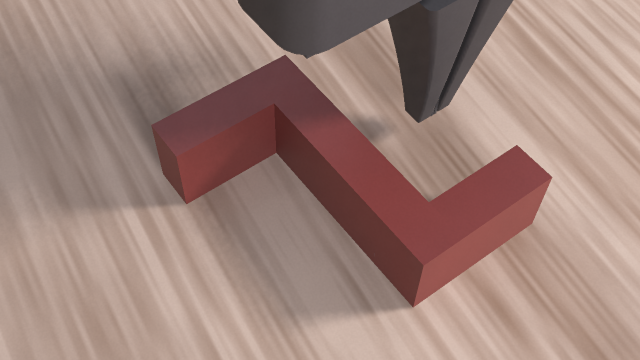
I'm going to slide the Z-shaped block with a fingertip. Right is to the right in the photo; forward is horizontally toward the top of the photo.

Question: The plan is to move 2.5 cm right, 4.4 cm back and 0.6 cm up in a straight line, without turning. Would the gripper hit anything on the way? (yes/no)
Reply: yes
